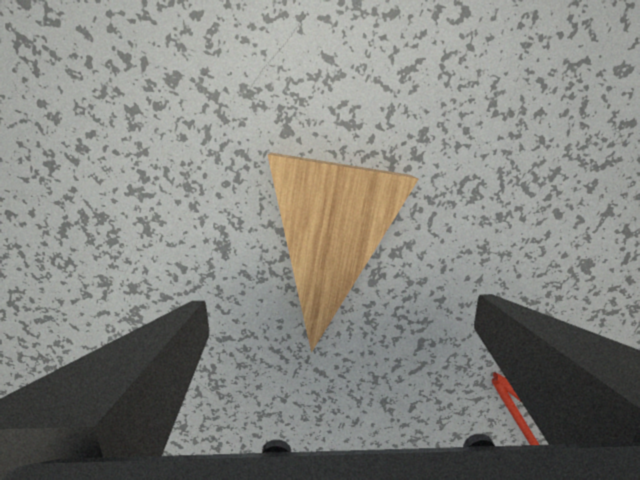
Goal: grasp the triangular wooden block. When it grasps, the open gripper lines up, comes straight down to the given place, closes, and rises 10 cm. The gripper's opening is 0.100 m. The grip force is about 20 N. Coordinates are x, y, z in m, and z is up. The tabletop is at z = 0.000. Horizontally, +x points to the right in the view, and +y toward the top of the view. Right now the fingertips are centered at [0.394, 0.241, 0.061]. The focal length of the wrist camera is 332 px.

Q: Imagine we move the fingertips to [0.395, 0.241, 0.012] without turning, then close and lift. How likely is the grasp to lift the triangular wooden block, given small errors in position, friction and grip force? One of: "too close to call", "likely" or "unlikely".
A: too close to call
